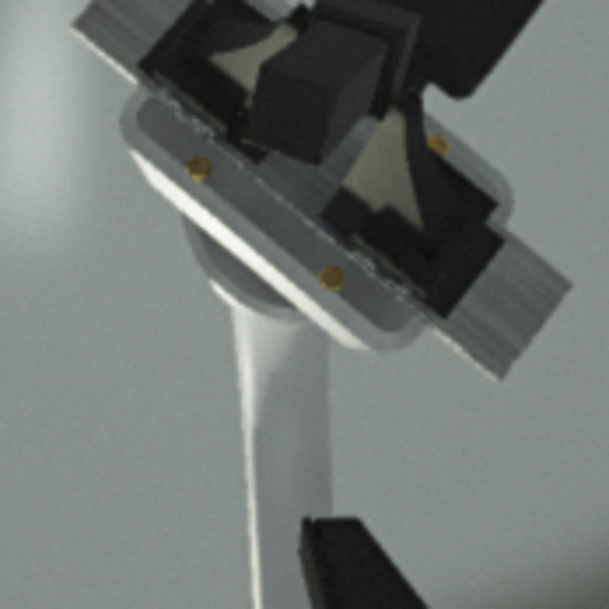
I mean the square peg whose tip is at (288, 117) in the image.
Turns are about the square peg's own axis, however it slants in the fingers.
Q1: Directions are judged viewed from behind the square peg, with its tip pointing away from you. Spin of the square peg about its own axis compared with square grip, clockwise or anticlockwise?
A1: clockwise

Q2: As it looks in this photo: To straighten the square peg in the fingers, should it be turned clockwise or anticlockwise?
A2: clockwise

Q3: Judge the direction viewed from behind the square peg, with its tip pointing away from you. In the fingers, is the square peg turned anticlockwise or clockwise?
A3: clockwise
